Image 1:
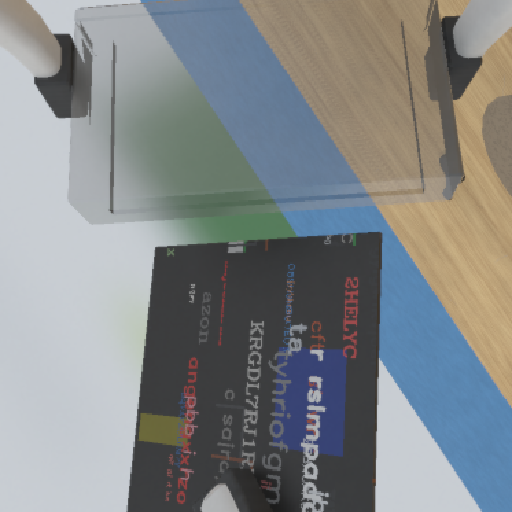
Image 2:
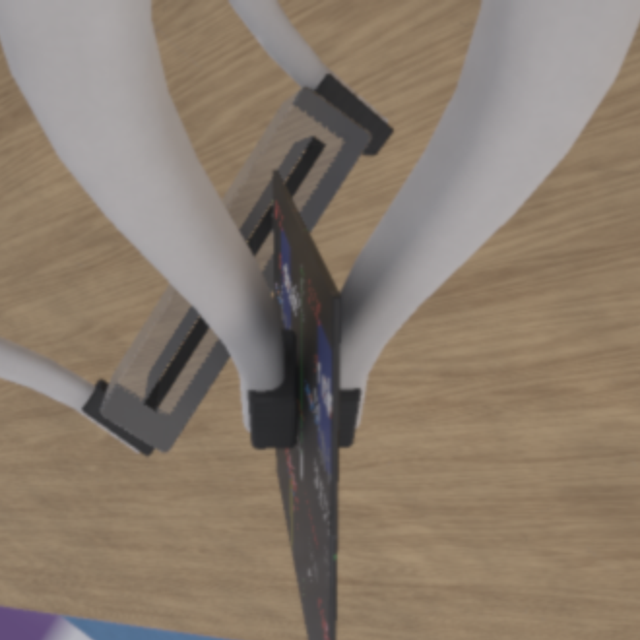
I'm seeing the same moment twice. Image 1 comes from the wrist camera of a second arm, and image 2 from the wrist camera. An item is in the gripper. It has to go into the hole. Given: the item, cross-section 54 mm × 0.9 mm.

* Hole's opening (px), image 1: (266, 201)
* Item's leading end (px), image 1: (256, 240)
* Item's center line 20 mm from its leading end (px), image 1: (248, 349)
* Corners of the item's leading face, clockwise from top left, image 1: (159, 246), (372, 231), (375, 232), (162, 247)
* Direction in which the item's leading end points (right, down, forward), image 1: [0.07, -0.96, 0.28]
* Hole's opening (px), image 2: (232, 277)
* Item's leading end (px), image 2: (276, 327)
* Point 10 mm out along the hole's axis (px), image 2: (235, 282)
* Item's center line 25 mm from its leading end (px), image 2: (288, 370)
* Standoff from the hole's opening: 4 mm
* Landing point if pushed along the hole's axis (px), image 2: (274, 324)
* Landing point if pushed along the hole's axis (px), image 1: (255, 219)
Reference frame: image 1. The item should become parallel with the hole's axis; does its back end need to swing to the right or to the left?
Right
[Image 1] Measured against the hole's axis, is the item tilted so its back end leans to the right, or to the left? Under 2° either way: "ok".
Left
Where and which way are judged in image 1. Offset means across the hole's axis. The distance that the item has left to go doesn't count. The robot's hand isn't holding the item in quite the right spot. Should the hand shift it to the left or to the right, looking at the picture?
It should shift it to the right.
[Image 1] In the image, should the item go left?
No
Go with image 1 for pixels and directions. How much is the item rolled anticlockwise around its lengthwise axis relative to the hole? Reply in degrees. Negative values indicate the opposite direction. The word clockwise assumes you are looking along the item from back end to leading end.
+35
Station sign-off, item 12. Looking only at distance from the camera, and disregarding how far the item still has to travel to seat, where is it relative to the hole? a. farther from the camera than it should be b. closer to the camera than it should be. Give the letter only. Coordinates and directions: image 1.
a
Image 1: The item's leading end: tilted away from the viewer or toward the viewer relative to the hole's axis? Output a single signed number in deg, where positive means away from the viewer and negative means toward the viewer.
-5
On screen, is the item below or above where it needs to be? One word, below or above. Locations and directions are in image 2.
below
